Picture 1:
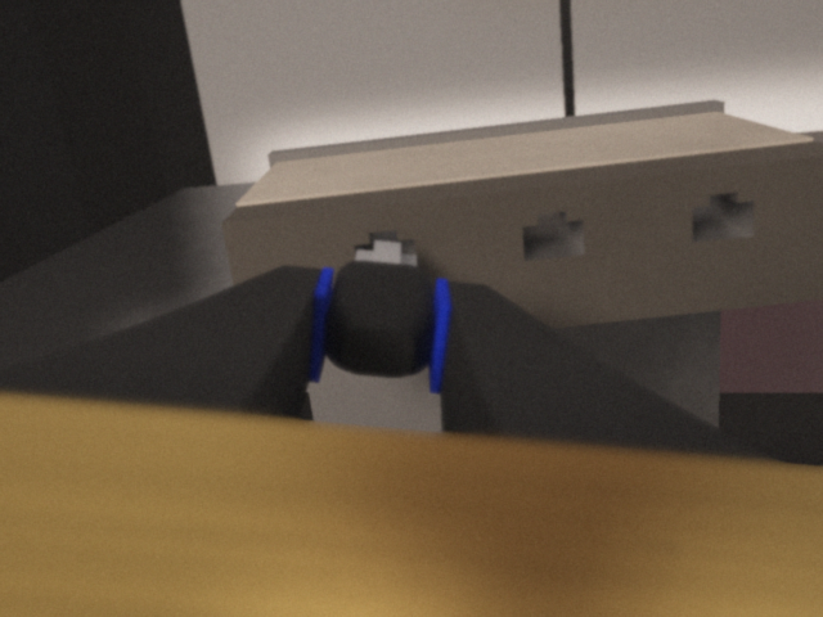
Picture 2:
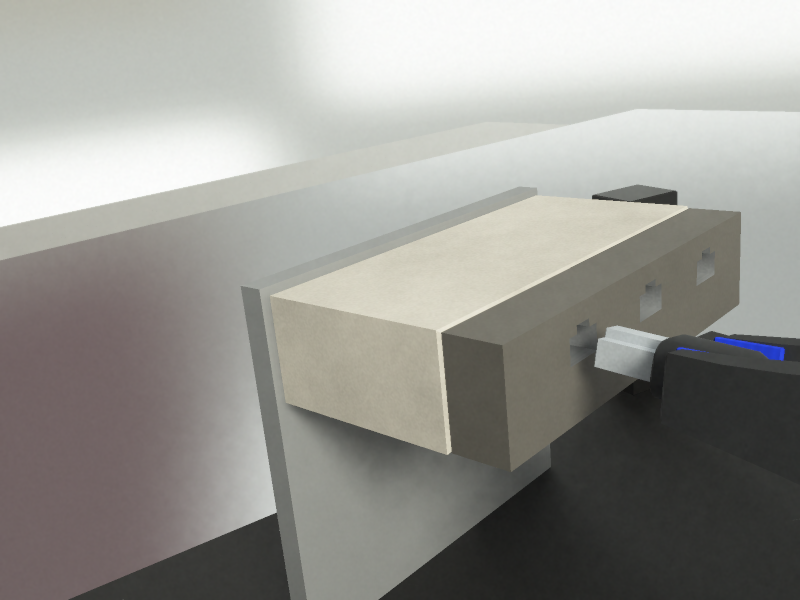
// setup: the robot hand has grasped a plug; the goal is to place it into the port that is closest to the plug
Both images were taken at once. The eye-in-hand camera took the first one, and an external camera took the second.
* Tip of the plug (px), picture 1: [385, 268]
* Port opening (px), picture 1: [386, 259]
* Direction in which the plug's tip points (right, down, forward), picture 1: [0.00, -0.40, 0.92]
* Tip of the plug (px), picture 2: [607, 349]
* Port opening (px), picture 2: [583, 344]
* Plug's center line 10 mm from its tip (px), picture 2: [647, 359]
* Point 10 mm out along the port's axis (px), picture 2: [621, 352]
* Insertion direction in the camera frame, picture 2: [-0.74, -0.14, 0.66]
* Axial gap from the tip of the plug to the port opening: 6.4 mm
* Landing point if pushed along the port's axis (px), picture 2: [583, 344]
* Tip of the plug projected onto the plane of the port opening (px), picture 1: [386, 259]
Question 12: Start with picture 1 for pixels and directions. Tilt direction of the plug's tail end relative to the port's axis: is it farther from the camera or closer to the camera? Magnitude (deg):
3 deg farther
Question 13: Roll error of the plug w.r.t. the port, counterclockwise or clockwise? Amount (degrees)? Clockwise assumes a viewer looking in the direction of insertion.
12 deg clockwise
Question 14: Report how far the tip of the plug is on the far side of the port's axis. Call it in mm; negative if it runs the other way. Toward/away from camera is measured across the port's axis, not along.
0.0
